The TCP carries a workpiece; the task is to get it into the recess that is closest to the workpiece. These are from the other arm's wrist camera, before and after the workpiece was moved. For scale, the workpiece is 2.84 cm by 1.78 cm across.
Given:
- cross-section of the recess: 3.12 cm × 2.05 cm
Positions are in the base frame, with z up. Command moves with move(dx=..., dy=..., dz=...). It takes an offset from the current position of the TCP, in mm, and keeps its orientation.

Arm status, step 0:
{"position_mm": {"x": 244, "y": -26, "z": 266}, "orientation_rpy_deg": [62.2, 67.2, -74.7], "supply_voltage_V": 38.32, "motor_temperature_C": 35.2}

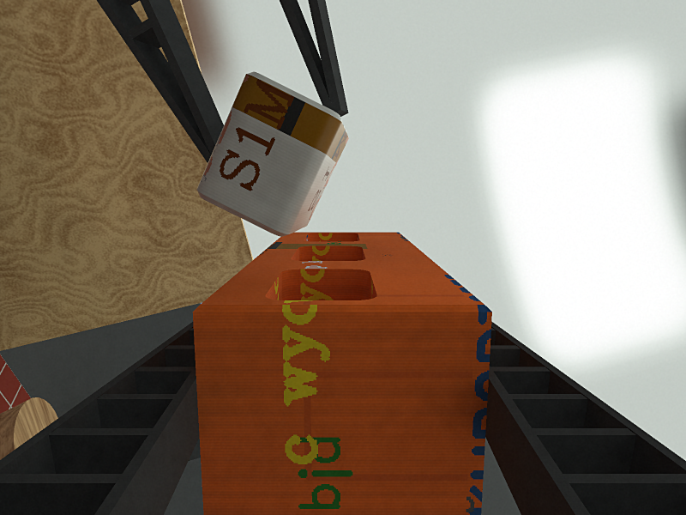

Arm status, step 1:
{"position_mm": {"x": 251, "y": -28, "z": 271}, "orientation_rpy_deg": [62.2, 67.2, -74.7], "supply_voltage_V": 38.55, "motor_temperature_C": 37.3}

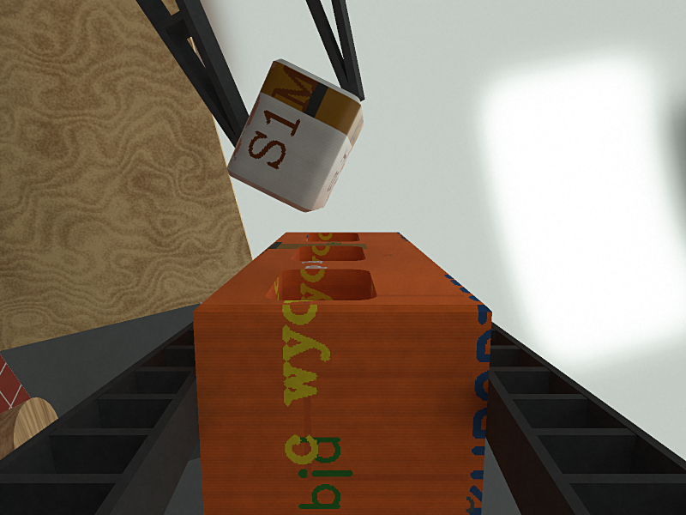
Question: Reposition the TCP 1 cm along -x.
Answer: move(dx=-10, dy=0, dz=0)
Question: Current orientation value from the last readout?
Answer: [62.2, 67.2, -74.7]
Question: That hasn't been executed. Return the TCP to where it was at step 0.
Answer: move(dx=-7, dy=2, dz=-5)
